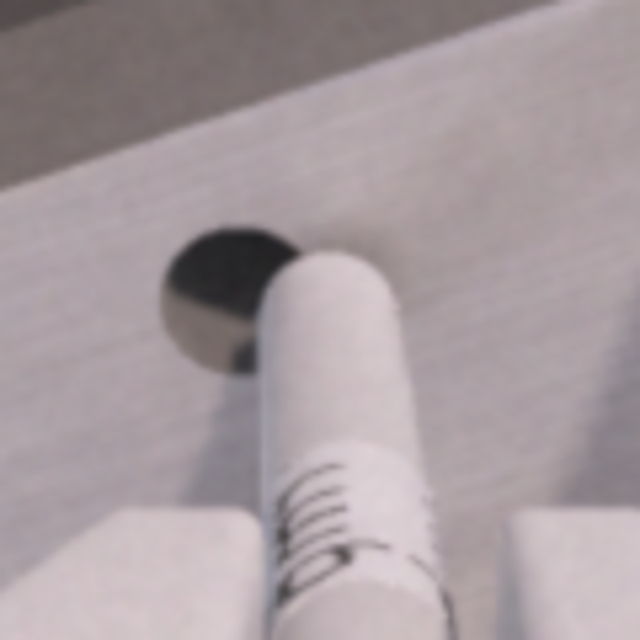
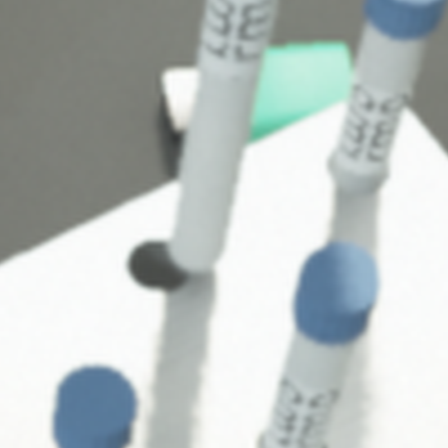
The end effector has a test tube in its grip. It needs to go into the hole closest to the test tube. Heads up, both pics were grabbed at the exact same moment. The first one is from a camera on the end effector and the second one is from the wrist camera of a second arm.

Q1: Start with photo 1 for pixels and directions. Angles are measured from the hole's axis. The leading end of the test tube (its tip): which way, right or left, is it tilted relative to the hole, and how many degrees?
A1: Left, 2°

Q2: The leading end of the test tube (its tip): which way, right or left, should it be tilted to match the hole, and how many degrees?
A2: Right, 2°

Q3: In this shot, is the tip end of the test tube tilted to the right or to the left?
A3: It's tilted to the left.

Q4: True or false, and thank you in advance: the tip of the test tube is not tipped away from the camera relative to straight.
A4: False

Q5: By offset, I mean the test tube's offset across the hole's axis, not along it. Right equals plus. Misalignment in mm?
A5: 5 mm
